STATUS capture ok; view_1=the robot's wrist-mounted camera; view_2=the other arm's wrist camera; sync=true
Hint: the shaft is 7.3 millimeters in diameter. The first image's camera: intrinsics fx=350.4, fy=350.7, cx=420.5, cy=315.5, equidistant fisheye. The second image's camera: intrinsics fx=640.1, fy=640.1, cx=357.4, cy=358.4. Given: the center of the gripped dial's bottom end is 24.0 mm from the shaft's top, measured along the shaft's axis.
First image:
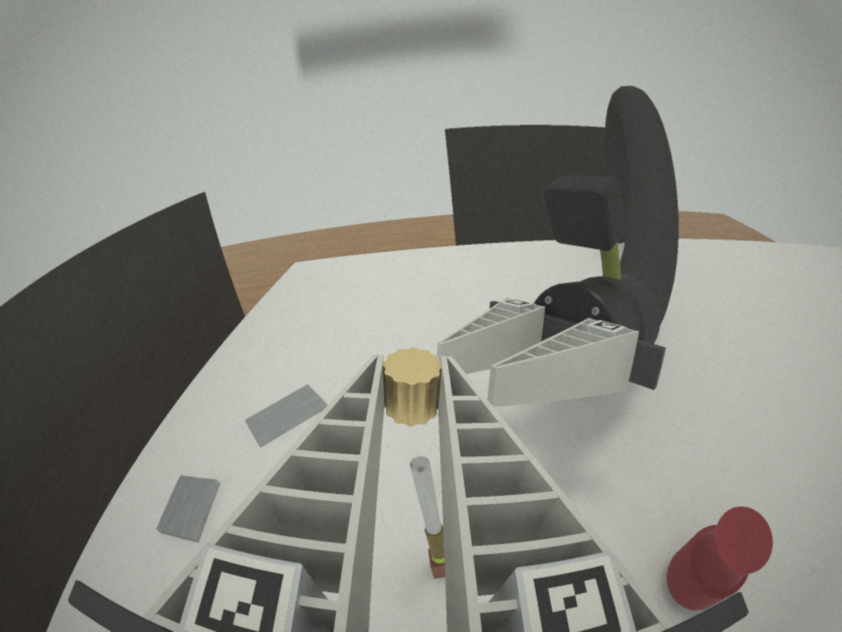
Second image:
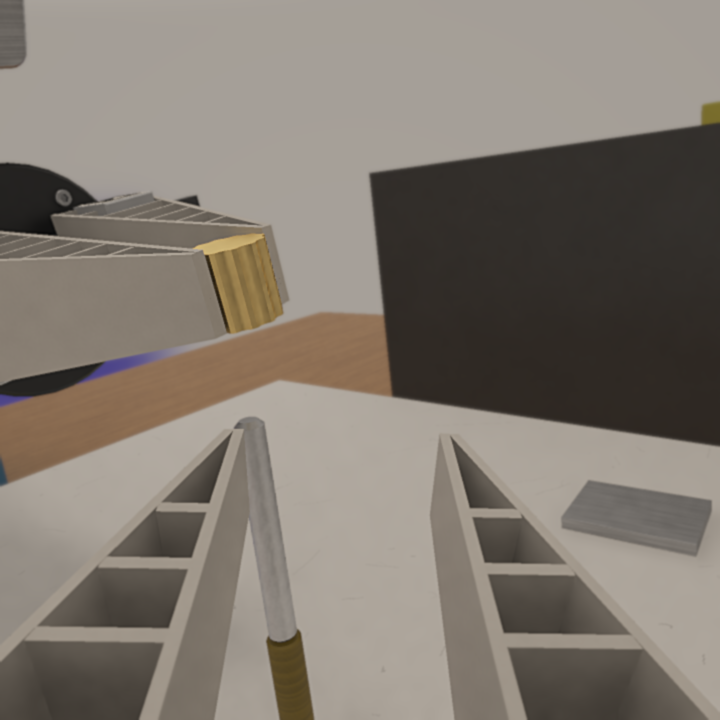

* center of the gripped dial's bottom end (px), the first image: (411, 406)
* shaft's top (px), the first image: (419, 461)
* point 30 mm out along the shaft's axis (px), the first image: (407, 403)
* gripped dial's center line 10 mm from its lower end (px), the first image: (412, 382)
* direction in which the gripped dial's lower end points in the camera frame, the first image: [-0.03, 0.86, 0.50]
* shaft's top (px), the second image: (248, 419)
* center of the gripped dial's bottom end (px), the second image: (245, 320)
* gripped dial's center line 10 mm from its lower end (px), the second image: (233, 276)
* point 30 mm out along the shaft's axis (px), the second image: (227, 292)
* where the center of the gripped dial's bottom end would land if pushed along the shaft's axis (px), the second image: (261, 422)
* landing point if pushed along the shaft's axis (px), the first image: (420, 451)
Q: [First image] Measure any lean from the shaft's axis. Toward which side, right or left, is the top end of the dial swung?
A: right
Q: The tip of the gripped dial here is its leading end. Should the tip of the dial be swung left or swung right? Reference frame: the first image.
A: It should be swung right.
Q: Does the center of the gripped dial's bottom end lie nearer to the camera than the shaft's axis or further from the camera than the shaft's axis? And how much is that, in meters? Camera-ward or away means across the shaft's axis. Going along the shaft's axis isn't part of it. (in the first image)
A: 0.0046 m further
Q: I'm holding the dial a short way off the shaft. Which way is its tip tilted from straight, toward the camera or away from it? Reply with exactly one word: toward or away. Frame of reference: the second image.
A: away
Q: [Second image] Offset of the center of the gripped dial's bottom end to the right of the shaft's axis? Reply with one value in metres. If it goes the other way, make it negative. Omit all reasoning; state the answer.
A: +0.0029
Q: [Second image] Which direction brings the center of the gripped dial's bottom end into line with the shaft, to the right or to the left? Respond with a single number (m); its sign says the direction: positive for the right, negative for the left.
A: -0.0029
